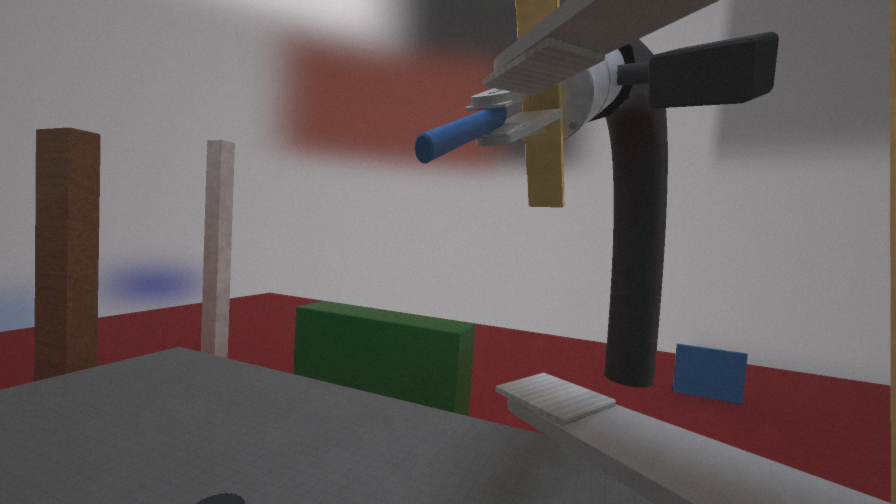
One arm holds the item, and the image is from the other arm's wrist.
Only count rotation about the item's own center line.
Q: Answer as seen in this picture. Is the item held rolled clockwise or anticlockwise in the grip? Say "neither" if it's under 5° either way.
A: Clockwise
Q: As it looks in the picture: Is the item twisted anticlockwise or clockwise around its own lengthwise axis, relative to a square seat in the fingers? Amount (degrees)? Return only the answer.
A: 16° clockwise
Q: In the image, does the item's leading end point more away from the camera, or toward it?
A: Toward
